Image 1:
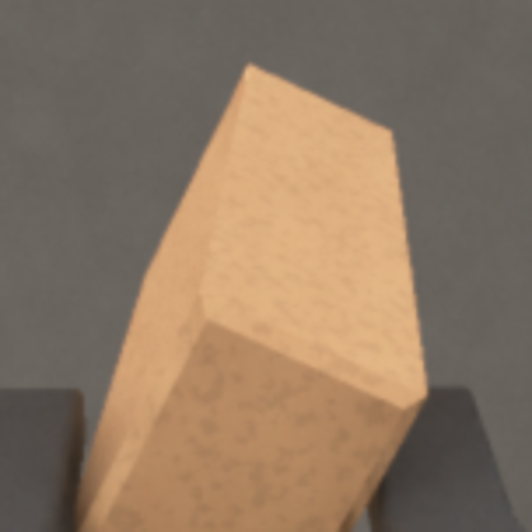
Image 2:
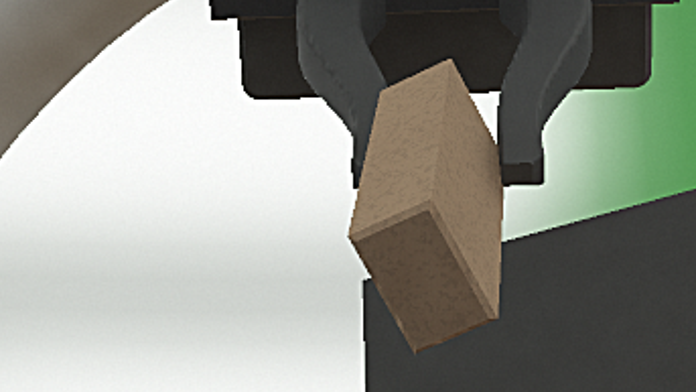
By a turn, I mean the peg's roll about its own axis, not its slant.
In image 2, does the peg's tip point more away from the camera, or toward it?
toward
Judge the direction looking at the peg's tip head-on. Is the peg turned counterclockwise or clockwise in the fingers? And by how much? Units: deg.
counterclockwise, 25 degrees
